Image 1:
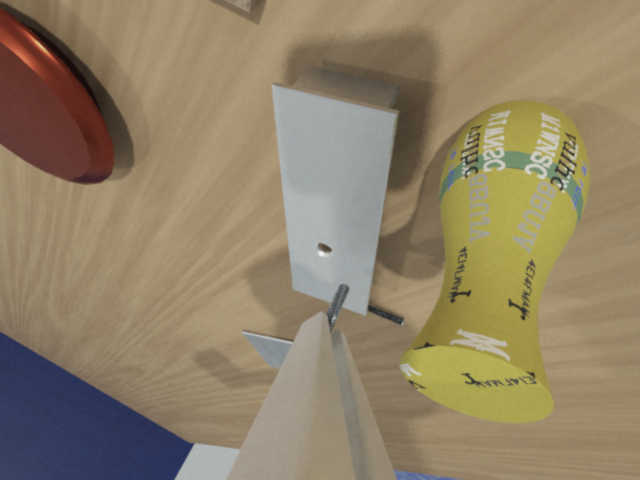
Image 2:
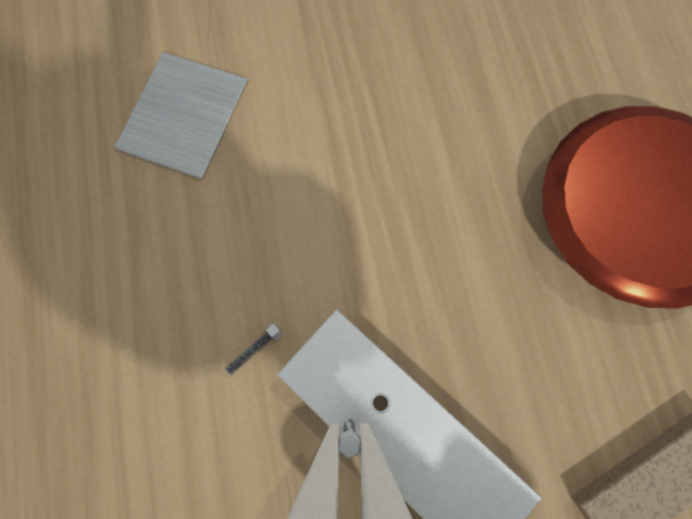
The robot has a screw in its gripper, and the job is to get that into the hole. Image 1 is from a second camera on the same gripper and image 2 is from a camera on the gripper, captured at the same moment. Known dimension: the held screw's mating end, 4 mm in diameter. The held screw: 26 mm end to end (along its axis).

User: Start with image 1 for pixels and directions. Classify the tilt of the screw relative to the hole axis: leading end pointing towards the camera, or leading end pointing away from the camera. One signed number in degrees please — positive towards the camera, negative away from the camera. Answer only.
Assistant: -5
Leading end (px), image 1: (344, 287)
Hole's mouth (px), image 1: (323, 250)
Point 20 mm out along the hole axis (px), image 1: (299, 296)
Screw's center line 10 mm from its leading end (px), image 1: (334, 310)
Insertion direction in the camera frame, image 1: [0.38, -0.71, 0.59]
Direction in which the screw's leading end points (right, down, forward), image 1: [0.37, -0.66, 0.65]
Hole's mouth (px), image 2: (380, 403)
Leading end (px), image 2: (349, 424)
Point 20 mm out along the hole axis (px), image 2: (381, 410)
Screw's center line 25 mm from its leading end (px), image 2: (349, 445)
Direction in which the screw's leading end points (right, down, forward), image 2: [0.00, 0.14, 0.99]
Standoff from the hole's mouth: 8.8 mm
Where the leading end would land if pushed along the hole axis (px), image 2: (351, 420)
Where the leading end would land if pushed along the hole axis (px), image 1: (353, 266)
